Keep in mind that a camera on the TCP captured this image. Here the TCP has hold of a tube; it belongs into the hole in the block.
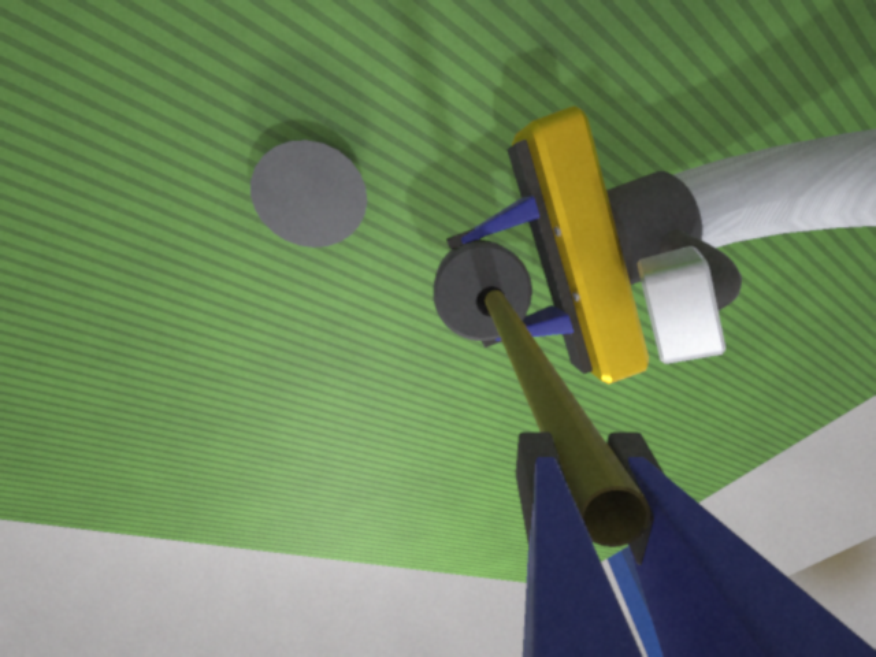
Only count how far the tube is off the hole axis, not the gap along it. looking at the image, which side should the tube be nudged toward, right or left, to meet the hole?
left
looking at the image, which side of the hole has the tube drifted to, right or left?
right
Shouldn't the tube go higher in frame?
No
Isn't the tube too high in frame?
Yes
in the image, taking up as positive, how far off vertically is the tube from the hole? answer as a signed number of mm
+2.0 mm
